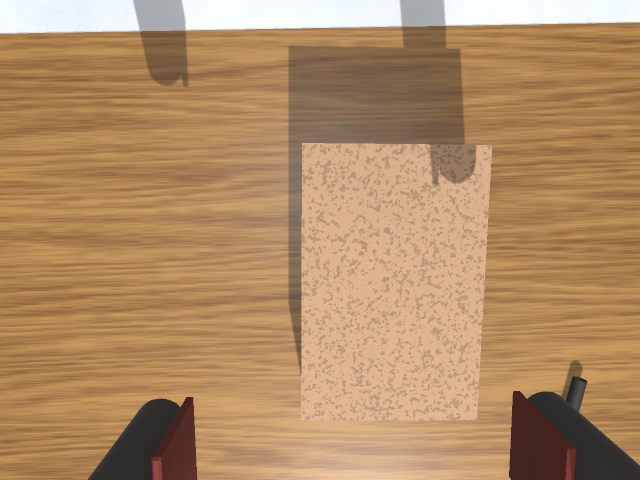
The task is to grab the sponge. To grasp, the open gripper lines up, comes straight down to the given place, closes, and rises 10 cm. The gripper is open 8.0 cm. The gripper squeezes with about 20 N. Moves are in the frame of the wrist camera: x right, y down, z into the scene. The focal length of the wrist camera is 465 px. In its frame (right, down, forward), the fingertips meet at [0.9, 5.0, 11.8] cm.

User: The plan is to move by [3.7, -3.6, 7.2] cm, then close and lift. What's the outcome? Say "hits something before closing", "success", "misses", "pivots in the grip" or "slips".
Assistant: hits something before closing

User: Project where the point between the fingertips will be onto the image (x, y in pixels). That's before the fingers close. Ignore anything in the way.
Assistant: [432, 273]

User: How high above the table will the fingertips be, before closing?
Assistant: 0.7 cm
